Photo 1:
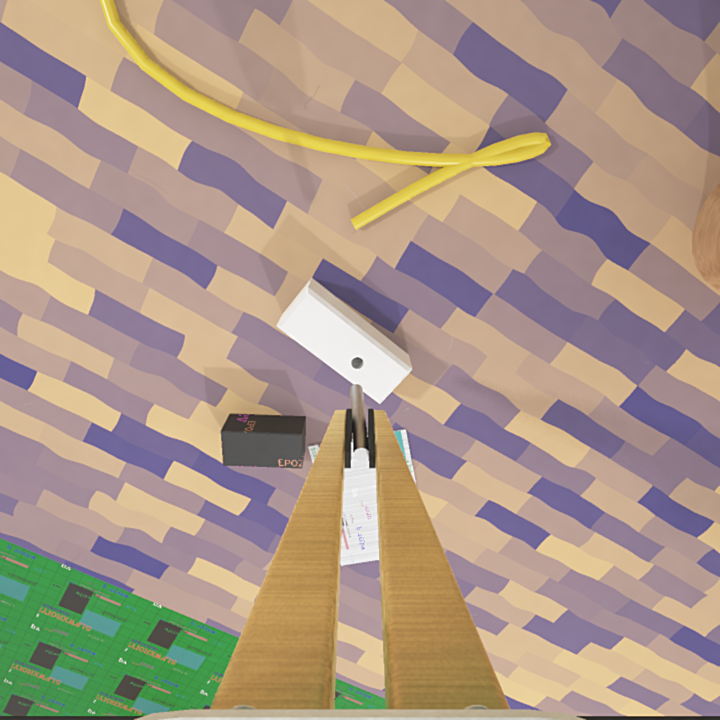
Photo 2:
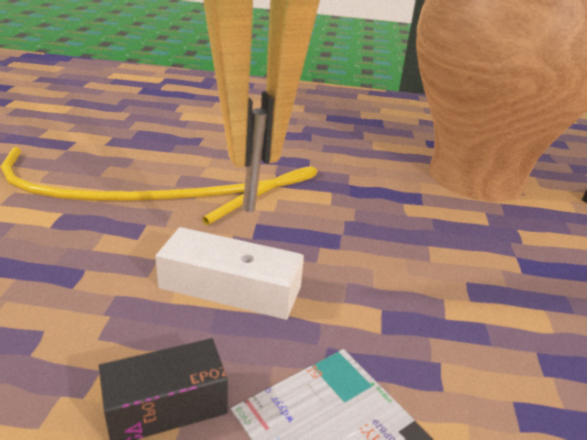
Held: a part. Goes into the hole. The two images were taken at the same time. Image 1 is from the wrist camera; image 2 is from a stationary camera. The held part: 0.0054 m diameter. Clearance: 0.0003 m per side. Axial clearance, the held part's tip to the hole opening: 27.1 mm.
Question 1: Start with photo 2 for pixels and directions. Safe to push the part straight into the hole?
No. Tilt the part's back end 4 degrees left and 3 degrees to the far side, pivoting on its tip. Shift the part 1 mm to the far side. Then guide it straight in.
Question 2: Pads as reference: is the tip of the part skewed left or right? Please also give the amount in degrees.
3 degrees left
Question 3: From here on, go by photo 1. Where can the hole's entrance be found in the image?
[357, 363]
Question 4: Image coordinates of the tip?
[356, 389]
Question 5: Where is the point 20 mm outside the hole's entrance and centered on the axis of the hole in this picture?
[357, 380]
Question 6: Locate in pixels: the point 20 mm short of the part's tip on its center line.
[358, 415]
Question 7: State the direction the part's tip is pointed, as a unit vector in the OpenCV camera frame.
[-0.05, -0.45, 0.89]
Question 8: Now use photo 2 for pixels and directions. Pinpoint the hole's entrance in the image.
[247, 258]
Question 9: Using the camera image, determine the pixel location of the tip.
[248, 208]
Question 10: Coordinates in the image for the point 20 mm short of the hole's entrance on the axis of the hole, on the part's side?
[248, 221]
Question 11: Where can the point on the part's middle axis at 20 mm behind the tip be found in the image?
[253, 167]
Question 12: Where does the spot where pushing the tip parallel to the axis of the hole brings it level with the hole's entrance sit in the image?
[247, 259]
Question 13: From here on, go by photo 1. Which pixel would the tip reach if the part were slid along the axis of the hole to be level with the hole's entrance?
[356, 364]
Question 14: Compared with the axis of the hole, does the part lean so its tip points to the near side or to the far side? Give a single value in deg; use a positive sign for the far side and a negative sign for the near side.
-5
